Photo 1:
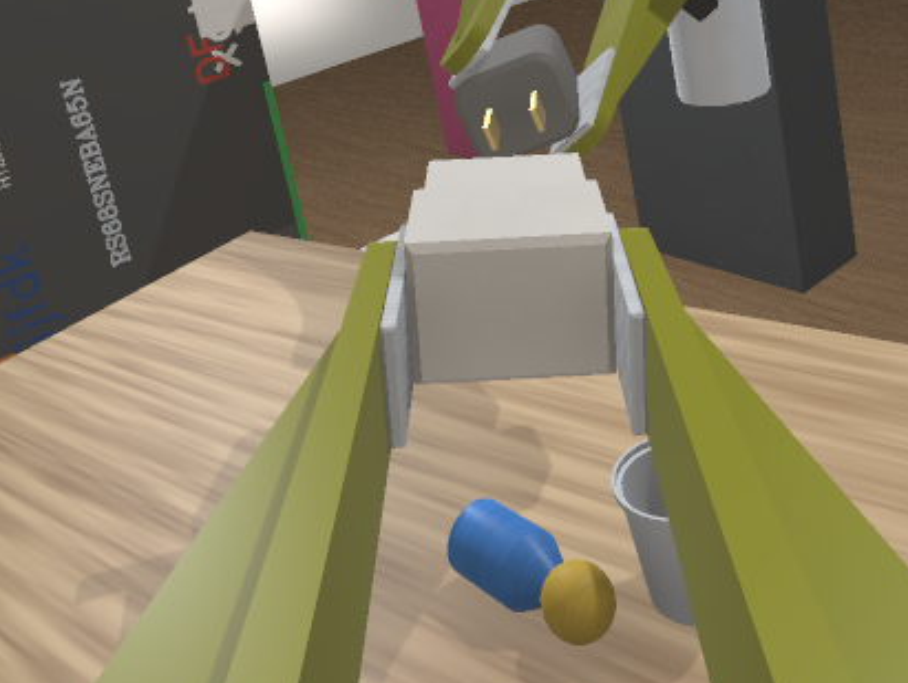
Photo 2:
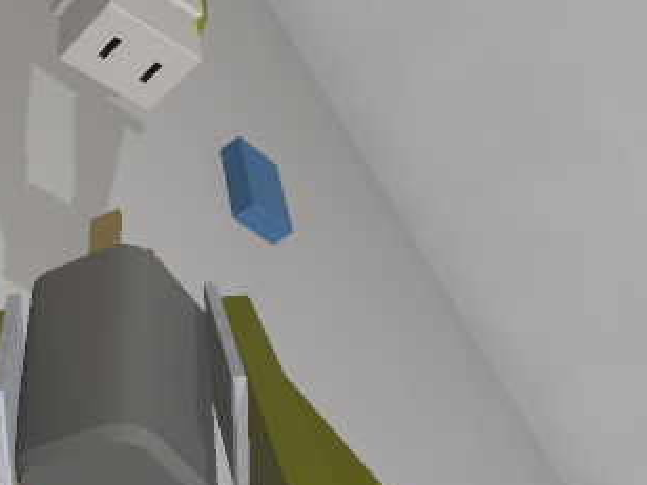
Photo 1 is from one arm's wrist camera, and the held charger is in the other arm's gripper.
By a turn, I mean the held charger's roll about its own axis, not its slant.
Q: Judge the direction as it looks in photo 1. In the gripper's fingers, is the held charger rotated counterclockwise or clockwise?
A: clockwise
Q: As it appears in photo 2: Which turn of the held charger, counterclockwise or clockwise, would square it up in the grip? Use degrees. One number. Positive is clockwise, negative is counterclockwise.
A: 30.0
